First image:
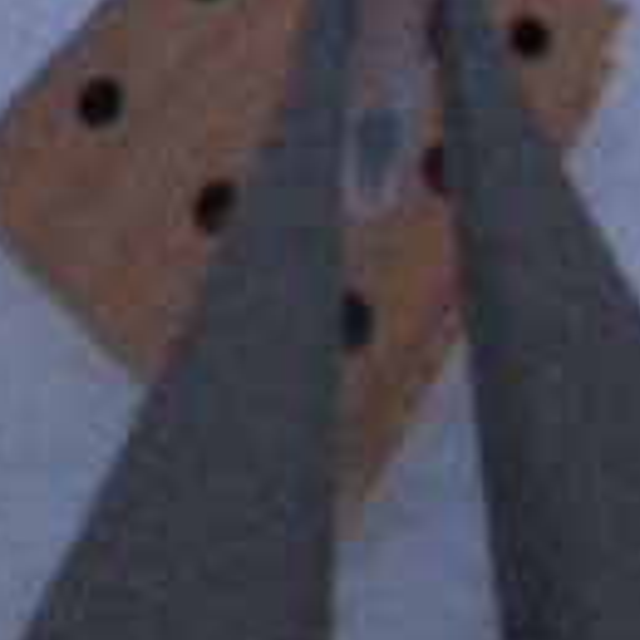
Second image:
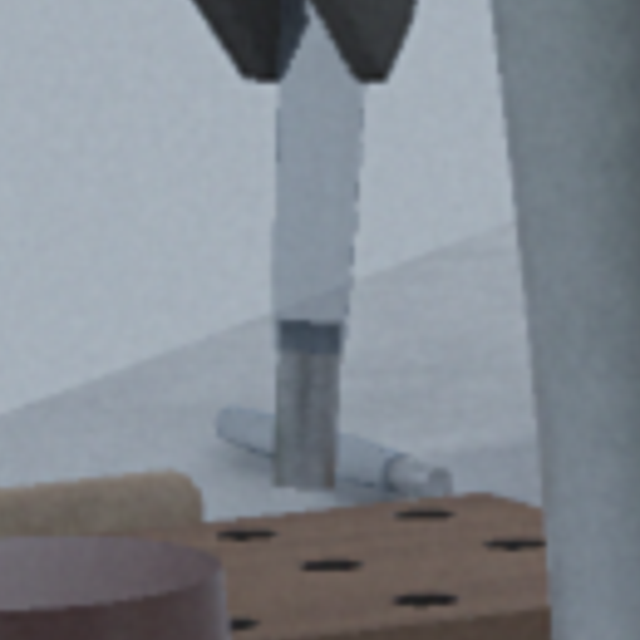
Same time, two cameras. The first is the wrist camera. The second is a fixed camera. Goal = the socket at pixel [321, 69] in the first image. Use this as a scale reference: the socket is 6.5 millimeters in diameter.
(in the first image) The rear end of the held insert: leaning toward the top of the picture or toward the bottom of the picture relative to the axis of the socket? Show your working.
Tip at (369, 189)
30 mm back along its center line: (383, 81)
If it were straight, that would be at (380, 120)
The difference has a component of 40.3 px toward the top of the picture
At about 10.2 px/mm, that's 40.3 / 10.2 = 4.0 mm
Its rear end leans asin(4.0 / 30) = 8° that way, so its tip points toward the bottom of the picture
Final answer: up
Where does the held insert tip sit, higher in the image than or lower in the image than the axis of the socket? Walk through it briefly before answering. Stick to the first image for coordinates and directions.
Tip at (369, 189), socket at (321, 69)
Gap along the axis ≈ 11.2 mm
Pushed straight in, it lands at (366, 209)
Its miss has a component of 139.4 px toward the bottom of the picture
Scale that way ≈ 8.05 px/mm
Offset = 139.4 / 8.05 = 17.3 mm
Final answer: lower
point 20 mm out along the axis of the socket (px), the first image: (322, 19)
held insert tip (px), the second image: (303, 487)
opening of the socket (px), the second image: (331, 565)
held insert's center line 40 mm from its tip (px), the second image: (322, 72)
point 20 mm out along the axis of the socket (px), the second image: (326, 370)
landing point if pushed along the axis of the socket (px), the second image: (306, 601)
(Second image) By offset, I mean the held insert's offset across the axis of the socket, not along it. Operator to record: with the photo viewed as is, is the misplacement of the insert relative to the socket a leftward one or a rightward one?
Leftward
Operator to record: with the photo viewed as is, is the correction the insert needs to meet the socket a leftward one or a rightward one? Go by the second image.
Rightward
